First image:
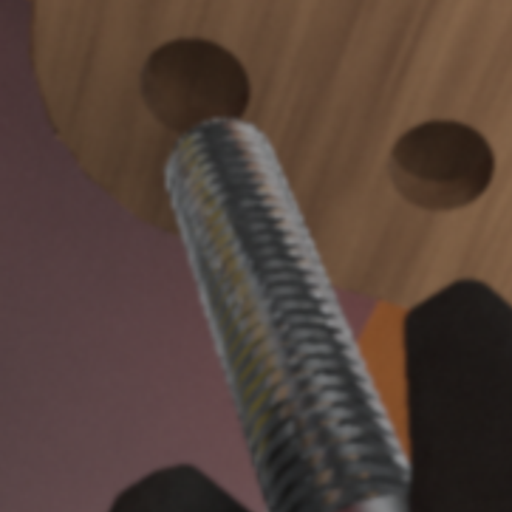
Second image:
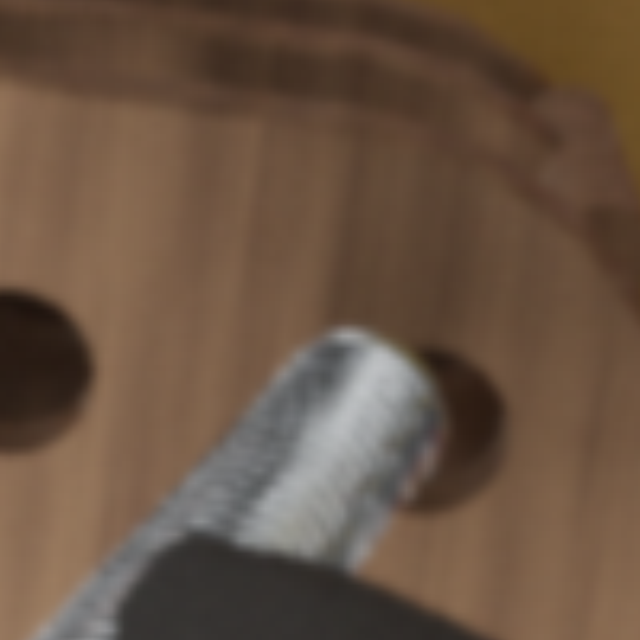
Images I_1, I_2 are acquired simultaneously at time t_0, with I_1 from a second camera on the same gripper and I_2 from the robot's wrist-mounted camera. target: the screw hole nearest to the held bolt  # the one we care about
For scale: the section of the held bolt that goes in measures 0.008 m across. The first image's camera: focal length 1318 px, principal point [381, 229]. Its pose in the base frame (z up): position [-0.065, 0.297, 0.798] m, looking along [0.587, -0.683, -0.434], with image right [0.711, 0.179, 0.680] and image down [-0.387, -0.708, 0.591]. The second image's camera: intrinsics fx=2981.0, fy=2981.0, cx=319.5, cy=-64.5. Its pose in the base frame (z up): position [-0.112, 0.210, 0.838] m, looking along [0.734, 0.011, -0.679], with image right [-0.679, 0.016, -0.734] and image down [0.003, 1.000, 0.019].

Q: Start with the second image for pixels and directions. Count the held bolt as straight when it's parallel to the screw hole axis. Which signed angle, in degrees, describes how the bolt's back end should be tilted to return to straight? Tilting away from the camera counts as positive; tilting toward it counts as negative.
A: -2°
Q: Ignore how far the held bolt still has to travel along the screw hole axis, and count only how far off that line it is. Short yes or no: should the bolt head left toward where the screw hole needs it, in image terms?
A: No
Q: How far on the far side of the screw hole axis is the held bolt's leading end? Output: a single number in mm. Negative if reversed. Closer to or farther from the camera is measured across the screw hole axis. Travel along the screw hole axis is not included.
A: -2.9
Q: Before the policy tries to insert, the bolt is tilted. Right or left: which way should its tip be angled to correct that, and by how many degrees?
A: Left, 17 degrees
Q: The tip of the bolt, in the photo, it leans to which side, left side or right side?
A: right
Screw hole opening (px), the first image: [195, 88]
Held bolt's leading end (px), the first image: [218, 162]
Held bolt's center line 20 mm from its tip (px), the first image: [280, 332]
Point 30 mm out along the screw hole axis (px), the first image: [125, 342]
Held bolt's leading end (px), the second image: [364, 411]
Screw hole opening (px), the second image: [422, 431]
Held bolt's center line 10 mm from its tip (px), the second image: [294, 496]
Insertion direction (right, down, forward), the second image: [0.01, -0.18, 0.98]
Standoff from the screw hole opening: 5.2 mm
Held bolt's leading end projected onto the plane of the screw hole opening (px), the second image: [364, 373]
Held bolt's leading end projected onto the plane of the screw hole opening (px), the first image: [226, 127]
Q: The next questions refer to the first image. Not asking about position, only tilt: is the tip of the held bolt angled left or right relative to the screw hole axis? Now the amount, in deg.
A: 17 degrees left
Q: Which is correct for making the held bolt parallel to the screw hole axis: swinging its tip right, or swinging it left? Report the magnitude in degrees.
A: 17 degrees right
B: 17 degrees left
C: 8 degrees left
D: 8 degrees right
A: A
